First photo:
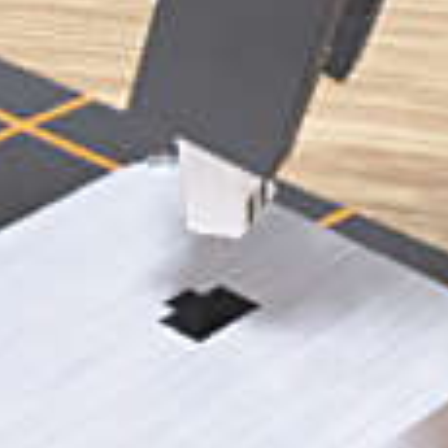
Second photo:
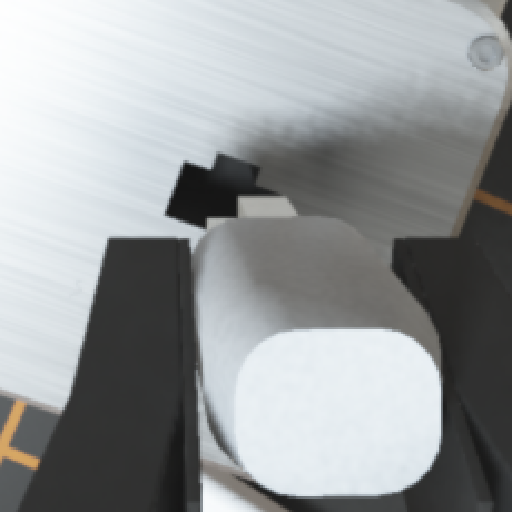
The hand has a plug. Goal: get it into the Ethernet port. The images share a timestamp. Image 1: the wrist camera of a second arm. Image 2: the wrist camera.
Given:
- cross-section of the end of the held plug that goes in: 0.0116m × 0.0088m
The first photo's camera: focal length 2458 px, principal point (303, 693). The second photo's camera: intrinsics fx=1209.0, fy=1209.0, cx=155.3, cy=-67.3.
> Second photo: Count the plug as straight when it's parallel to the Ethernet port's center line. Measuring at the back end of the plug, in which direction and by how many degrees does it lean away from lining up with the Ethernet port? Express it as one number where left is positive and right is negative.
-3°

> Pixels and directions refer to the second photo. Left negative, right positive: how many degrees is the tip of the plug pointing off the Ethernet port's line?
-3°

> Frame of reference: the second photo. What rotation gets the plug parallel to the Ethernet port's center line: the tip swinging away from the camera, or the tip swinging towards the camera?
Towards

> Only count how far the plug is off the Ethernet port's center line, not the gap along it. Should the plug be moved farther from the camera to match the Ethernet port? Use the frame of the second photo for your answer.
No

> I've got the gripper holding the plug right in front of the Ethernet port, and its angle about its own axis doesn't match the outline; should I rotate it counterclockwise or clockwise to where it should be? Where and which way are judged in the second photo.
Rotate it 20° clockwise.

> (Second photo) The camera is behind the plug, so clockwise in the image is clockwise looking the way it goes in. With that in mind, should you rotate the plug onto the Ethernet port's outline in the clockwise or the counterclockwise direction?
Rotate it in the clockwise direction.
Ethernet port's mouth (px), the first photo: (209, 313)
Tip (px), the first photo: (231, 214)
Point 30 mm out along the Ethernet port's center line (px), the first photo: (222, 90)
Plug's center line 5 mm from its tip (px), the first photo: (230, 175)
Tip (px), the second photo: (261, 249)
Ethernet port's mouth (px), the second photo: (222, 205)
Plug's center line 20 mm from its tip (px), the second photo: (289, 307)
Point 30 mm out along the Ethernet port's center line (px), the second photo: (240, 309)
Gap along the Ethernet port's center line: 12.2 mm
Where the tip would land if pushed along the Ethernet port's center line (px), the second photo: (252, 211)
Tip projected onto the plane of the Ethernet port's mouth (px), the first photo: (225, 301)
